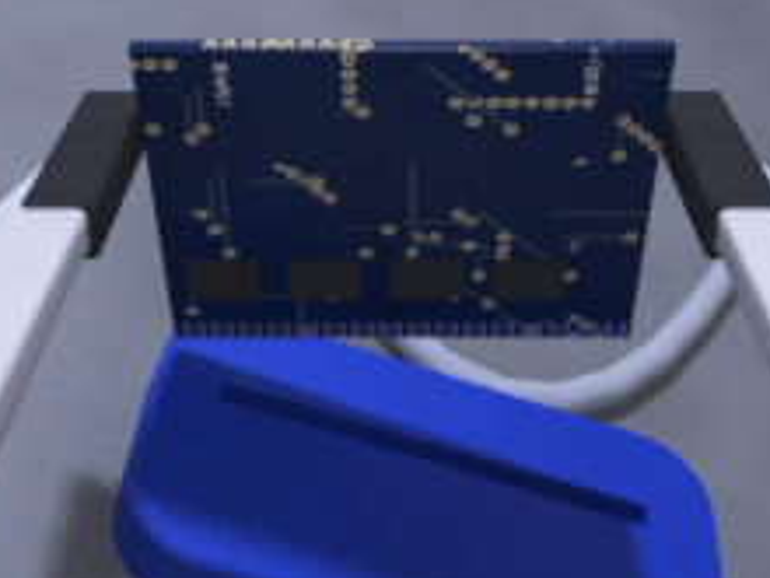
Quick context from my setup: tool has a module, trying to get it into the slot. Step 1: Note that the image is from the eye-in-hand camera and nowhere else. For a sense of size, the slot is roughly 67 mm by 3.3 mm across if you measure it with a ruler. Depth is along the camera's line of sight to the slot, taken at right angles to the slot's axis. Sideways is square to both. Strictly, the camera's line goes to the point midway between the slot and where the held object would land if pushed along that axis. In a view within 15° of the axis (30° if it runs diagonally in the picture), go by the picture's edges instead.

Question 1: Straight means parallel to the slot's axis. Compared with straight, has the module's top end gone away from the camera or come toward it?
Toward
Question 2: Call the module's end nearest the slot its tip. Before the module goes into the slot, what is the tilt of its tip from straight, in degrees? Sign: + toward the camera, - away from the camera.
-10°
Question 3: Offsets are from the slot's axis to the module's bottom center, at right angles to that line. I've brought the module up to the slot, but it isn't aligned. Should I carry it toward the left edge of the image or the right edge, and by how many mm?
The right edge, 13 mm
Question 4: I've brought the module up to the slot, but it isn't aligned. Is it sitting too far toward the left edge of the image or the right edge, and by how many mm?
The left edge, 13 mm
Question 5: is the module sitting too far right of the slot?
no
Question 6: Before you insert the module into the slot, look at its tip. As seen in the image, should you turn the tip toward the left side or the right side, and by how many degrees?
The left side, 18 degrees
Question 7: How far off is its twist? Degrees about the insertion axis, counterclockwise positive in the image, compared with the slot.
+5
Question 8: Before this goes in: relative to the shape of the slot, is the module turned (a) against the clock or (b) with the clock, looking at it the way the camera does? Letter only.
a
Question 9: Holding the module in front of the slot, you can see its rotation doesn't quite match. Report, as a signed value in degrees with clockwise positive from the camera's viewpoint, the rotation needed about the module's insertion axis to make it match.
+5 degrees
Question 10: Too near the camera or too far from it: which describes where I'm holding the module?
Too far from it.
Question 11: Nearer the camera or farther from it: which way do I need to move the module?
Nearer the camera.
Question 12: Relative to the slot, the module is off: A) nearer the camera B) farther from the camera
B
